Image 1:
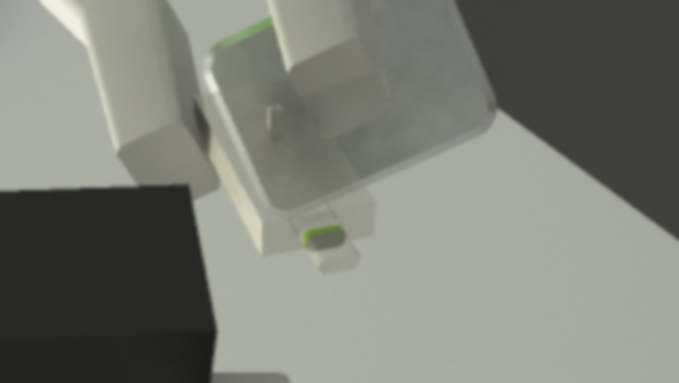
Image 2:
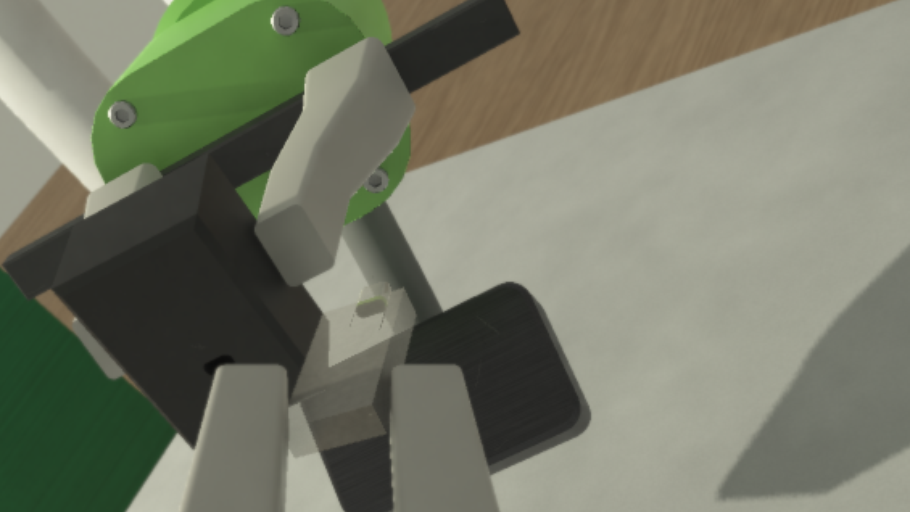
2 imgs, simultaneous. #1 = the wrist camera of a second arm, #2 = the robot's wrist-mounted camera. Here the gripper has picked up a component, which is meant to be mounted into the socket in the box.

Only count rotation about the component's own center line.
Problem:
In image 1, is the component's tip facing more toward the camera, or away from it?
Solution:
Toward
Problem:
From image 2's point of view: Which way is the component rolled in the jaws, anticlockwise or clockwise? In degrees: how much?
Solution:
Anticlockwise, 25°
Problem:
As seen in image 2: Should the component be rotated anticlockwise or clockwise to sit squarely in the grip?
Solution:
Clockwise
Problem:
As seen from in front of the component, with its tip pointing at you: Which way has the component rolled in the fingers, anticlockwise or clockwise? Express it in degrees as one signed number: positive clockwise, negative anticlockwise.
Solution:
25
